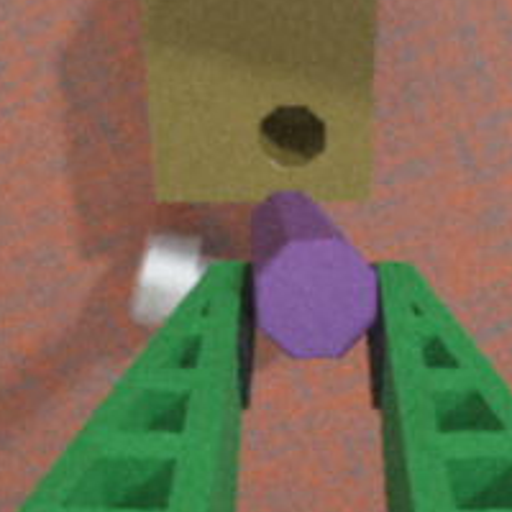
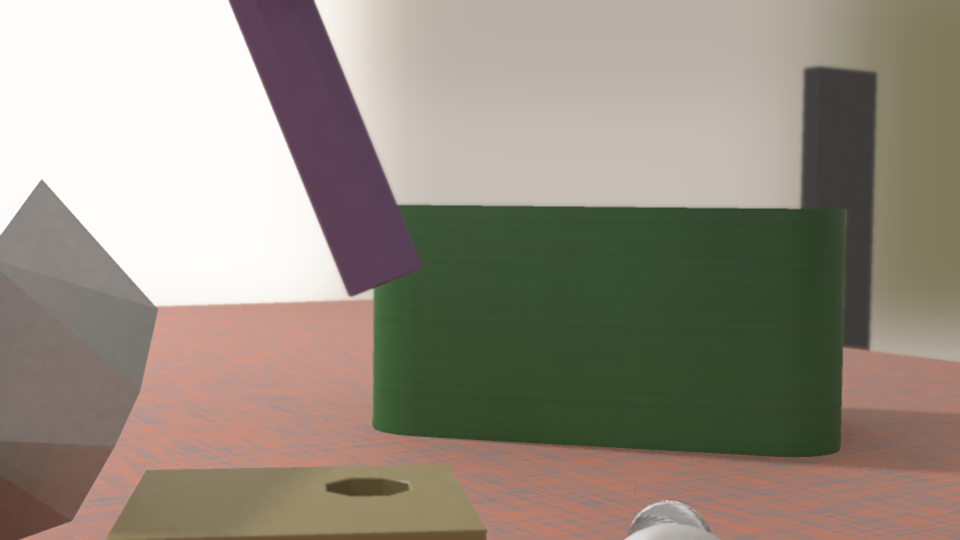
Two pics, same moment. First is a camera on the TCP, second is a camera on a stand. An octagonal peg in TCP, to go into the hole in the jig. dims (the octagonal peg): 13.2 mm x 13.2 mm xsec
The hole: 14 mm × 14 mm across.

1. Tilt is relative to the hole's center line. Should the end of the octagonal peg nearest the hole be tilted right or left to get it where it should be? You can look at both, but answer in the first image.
right
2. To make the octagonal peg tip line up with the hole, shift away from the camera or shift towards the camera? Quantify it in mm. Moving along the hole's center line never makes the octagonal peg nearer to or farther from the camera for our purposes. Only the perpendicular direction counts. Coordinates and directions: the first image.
3 mm towards
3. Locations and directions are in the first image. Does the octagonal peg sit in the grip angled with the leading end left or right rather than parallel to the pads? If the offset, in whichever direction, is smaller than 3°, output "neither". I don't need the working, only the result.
left
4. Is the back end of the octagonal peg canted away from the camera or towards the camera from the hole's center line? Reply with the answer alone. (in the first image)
towards
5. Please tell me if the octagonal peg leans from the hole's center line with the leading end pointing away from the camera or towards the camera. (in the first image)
away
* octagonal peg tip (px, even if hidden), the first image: (287, 227)
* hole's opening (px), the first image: (291, 136)
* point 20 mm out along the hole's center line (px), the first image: (289, 178)
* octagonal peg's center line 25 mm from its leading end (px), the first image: (295, 247)
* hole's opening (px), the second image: (368, 486)
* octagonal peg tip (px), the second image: (385, 283)
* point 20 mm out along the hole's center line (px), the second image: (369, 369)
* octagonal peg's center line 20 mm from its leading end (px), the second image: (340, 173)
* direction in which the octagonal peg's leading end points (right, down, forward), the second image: [0.37, 0.93, 0.03]
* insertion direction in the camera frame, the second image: [-0.01, 1.00, 0.05]
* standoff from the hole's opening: 35 mm
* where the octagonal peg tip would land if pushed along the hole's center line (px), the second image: (384, 486)
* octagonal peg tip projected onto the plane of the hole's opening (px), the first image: (291, 148)
